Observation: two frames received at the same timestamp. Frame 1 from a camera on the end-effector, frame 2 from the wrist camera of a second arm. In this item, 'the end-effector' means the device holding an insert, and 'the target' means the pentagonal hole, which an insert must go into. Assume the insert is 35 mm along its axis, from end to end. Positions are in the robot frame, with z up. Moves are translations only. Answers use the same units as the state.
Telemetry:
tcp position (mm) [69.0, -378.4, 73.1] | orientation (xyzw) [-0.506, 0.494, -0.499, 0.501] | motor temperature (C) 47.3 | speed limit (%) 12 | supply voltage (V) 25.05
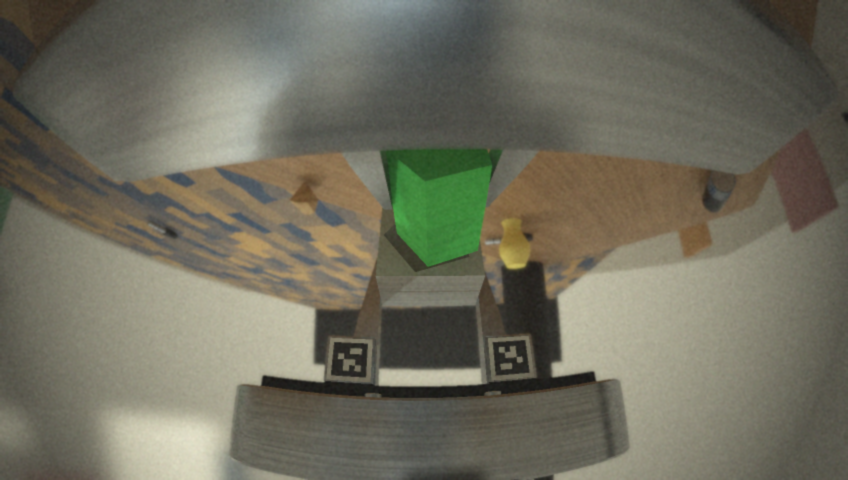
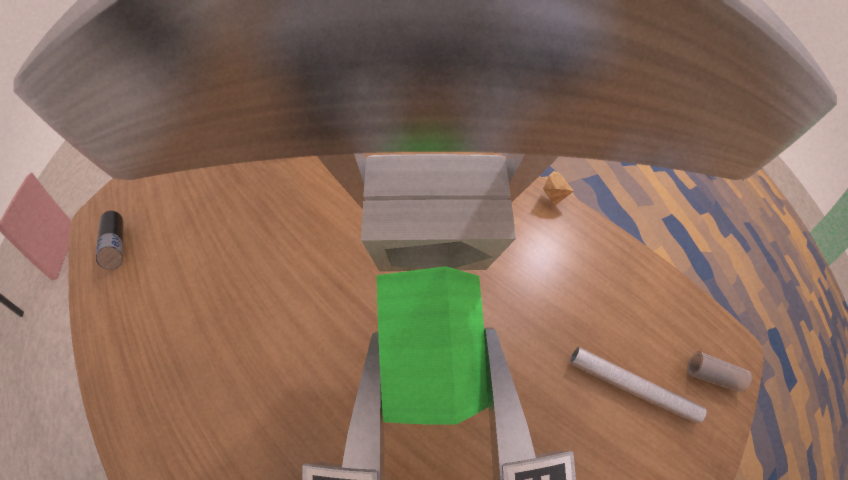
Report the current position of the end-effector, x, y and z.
[69.0, -378.4, 73.1]
